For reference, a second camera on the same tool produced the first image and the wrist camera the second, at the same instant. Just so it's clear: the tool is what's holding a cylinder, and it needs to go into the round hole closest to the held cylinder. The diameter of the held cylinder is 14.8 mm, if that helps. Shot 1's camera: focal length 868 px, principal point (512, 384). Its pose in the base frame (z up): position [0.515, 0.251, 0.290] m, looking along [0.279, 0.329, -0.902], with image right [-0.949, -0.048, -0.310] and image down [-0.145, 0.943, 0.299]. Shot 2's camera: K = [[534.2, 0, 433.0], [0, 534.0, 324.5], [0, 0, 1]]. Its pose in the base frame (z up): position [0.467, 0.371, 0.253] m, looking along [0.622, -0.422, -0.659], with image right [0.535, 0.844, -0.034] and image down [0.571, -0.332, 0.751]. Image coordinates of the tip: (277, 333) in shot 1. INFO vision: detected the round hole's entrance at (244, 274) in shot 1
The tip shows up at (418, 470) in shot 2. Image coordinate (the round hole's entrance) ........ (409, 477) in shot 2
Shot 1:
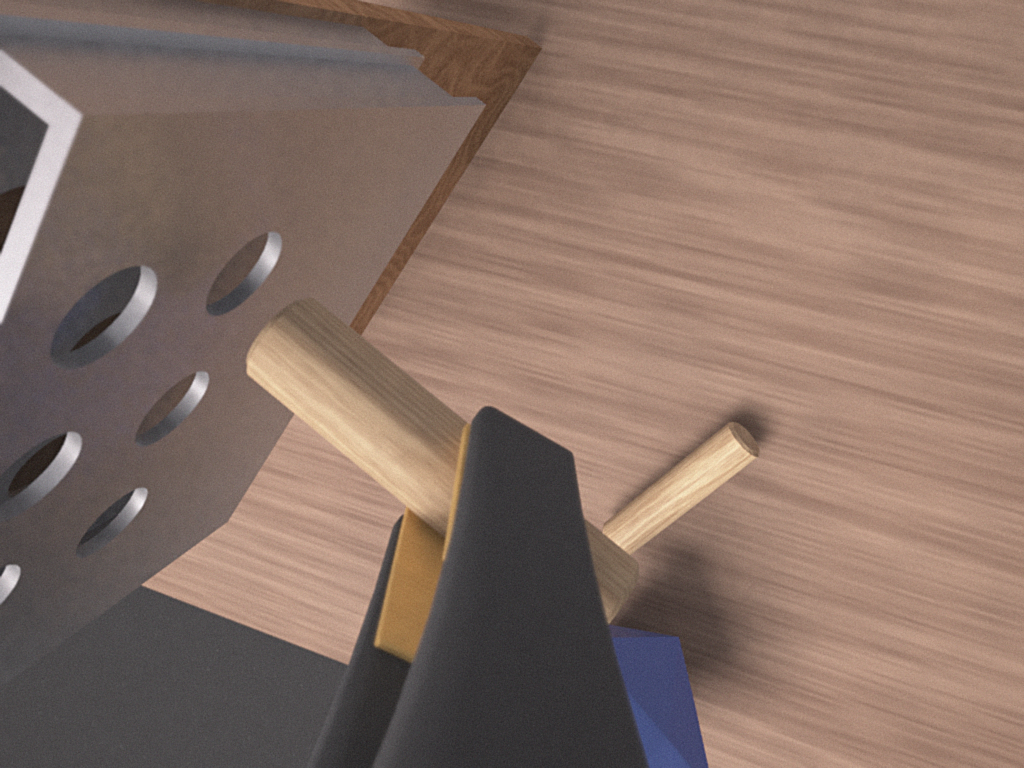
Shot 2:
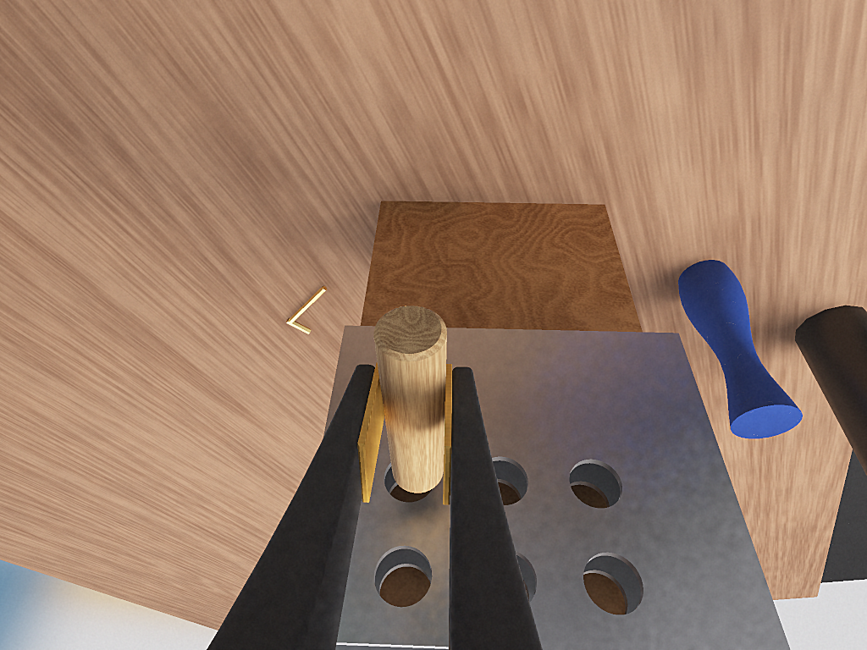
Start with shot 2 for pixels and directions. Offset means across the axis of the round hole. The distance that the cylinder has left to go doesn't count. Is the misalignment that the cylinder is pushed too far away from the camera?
No
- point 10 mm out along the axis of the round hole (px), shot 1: (296, 316)
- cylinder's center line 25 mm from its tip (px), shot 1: (408, 440)
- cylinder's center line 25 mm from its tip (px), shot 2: (415, 425)
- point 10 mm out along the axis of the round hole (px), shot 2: (408, 462)
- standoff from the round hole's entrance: 0.0096 m
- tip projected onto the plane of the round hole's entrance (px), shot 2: (418, 484)
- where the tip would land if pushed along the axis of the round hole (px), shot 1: (228, 292)

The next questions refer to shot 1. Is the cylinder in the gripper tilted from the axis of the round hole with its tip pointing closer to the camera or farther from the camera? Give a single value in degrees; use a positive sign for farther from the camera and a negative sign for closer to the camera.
0

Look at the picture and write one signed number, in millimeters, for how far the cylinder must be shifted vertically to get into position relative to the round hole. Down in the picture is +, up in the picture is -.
-3.6 mm
